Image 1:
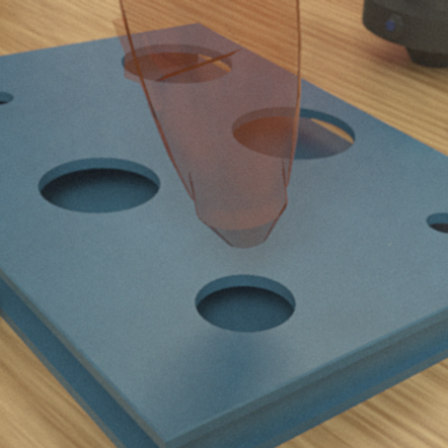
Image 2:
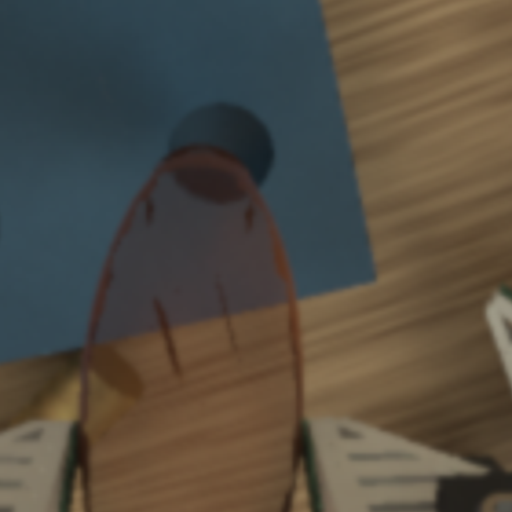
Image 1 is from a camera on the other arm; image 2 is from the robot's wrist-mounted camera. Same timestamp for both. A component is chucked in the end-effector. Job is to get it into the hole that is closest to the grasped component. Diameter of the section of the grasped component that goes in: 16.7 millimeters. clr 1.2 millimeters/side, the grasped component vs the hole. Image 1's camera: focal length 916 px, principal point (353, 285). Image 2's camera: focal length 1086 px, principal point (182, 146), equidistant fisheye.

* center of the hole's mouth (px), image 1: (245, 302)
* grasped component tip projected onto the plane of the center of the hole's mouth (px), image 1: (245, 290)
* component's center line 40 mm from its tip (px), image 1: (214, 26)
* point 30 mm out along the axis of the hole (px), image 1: (250, 158)
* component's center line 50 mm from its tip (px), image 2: (193, 355)
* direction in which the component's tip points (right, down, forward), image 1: [0.06, 0.81, 0.59]
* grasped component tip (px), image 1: (246, 236)
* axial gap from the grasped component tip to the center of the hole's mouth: 12.3 mm
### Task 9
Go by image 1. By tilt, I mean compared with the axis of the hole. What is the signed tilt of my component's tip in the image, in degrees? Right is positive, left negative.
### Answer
9°
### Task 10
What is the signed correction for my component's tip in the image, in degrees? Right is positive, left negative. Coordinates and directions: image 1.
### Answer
-9°
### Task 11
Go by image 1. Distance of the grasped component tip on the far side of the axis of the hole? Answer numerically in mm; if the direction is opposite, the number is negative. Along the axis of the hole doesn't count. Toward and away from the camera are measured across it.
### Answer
3.8
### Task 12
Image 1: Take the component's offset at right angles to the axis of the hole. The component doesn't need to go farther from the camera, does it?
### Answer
No, it doesn't.
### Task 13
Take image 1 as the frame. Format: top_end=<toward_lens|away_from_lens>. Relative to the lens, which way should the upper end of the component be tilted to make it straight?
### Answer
top_end=away_from_lens
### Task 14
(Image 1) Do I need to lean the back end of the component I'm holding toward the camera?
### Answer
No.
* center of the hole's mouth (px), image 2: (220, 154)
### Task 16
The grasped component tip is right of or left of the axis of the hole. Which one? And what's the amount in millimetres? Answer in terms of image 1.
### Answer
left, 0.2 mm
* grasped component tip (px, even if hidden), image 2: (201, 170)
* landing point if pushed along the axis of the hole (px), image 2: (200, 147)
